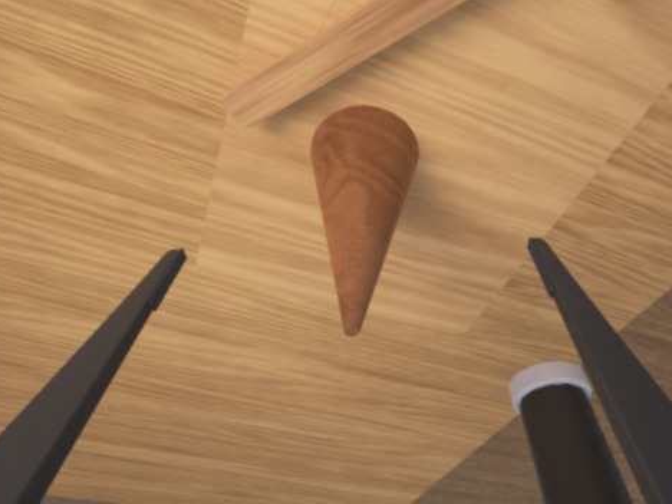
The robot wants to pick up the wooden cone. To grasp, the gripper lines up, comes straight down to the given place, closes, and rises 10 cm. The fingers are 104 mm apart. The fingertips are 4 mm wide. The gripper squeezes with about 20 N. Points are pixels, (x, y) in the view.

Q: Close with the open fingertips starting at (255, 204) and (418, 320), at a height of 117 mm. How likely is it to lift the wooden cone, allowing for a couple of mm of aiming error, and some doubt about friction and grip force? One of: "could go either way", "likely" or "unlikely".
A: could go either way
